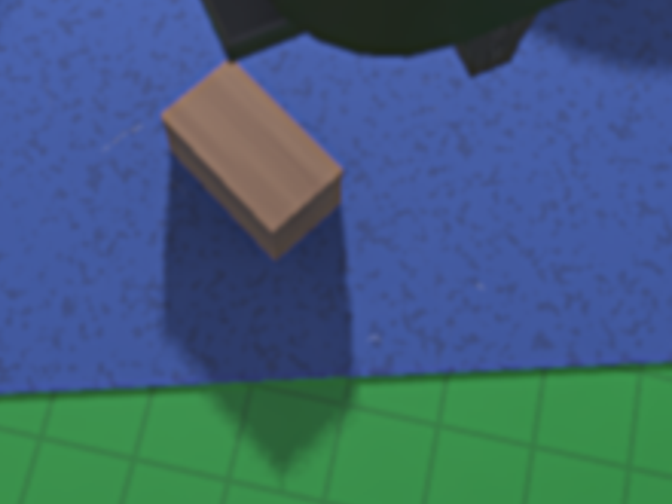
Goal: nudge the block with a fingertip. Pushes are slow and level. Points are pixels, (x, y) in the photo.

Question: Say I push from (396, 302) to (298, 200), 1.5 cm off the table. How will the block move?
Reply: It slides along with almost no turn.
